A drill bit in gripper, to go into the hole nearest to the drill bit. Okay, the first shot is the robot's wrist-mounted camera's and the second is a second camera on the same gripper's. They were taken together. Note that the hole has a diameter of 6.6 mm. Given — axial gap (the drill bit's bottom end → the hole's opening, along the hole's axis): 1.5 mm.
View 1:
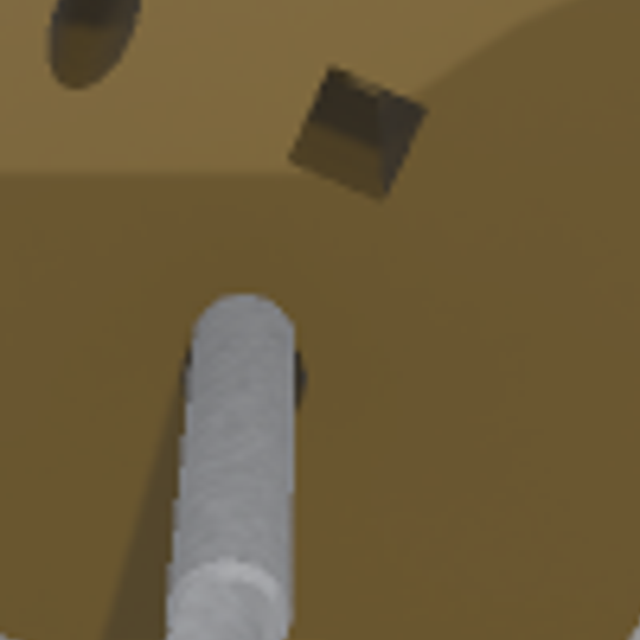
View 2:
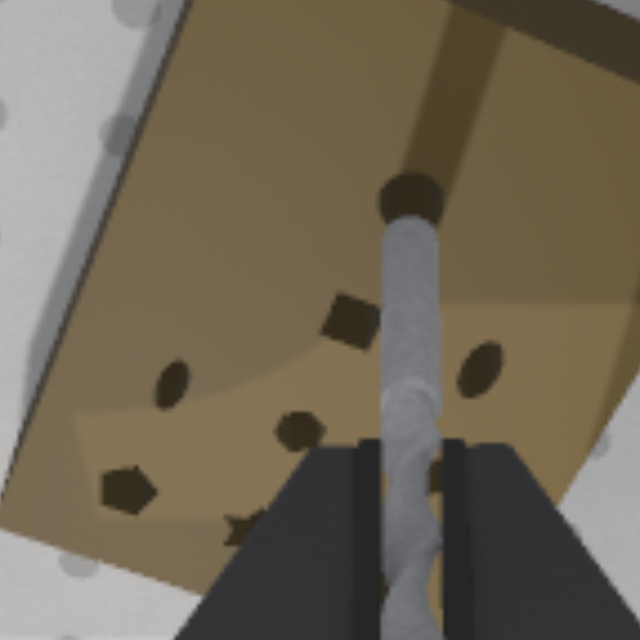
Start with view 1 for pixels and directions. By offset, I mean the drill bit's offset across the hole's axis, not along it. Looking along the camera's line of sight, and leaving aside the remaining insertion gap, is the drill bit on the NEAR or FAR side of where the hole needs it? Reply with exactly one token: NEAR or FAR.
NEAR

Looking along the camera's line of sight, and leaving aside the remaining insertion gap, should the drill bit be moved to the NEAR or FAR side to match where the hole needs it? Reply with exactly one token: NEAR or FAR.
FAR
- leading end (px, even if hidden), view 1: [244, 338]
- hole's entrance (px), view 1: [243, 380]
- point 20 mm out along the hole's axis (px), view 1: [232, 559]
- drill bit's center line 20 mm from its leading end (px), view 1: [234, 516]
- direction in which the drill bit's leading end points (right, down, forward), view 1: [0.00, -0.55, 0.83]
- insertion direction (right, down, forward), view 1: [0.00, -0.55, 0.83]
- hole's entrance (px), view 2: [411, 203]
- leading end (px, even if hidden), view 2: [410, 238]
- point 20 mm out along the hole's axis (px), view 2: [412, 309]
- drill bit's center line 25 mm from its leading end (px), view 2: [410, 378]
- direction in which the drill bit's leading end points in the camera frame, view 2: [-0.02, -0.60, 0.80]
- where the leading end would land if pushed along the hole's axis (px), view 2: [410, 230]
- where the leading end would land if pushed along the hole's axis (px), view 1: [245, 327]
